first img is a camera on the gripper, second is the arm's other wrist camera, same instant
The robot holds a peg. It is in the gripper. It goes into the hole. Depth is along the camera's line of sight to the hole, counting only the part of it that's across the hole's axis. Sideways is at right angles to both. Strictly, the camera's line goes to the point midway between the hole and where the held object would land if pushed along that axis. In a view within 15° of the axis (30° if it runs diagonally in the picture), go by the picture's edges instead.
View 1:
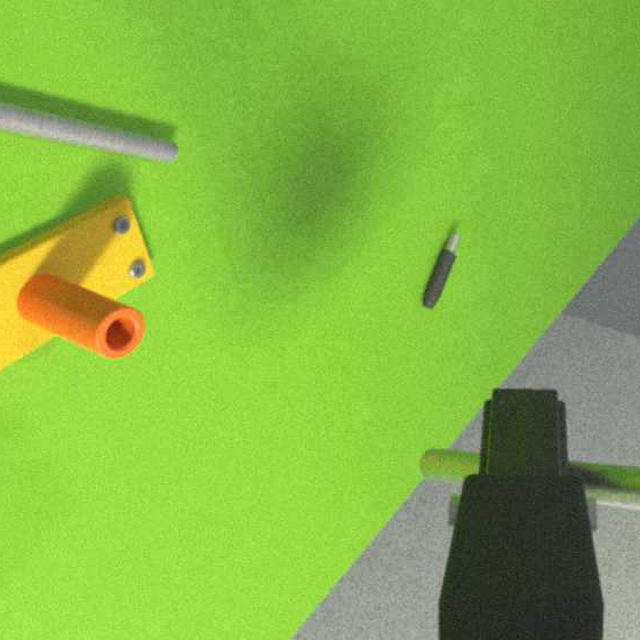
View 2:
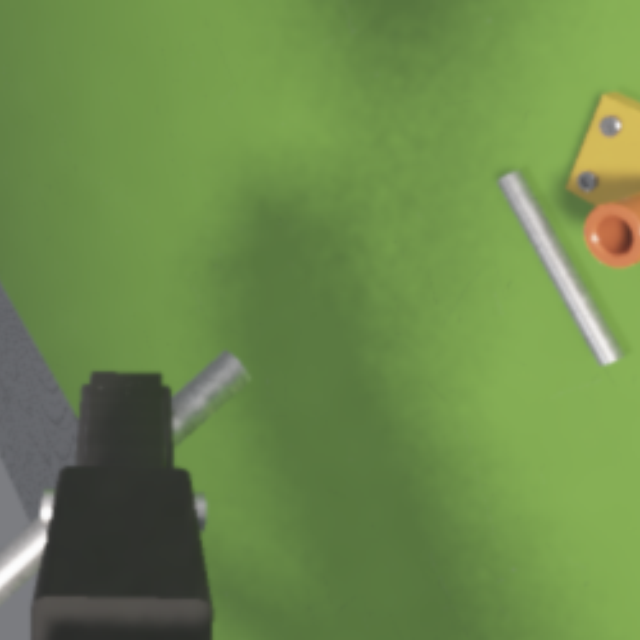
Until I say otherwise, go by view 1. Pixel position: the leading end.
(432, 464)

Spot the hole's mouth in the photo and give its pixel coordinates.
(122, 333)

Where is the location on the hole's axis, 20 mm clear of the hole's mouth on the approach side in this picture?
(180, 358)

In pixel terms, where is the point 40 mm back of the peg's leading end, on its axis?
(588, 482)

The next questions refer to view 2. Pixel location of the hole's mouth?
(612, 236)

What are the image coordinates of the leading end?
(238, 364)

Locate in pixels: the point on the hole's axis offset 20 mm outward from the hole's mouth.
(542, 260)

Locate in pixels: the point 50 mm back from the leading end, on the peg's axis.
(9, 568)

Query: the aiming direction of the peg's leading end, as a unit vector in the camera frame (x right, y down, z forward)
[0.75, -0.65, 0.09]

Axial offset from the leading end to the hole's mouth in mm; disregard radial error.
90.4 mm

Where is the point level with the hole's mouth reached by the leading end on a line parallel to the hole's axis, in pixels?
(609, 236)

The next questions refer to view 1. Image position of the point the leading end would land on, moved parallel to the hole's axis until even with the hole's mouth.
(123, 331)

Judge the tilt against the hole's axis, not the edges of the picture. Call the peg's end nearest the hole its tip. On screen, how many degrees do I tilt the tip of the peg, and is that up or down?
11°, up

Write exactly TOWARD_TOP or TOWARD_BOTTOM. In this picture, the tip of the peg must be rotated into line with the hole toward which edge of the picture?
TOWARD_TOP

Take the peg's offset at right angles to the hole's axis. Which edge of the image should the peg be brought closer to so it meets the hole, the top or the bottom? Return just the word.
bottom

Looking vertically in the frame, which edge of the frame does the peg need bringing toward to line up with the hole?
The bottom edge

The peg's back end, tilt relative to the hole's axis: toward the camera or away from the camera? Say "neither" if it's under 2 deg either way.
Toward

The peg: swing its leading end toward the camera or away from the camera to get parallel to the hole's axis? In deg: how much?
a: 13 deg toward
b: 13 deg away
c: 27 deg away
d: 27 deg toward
d
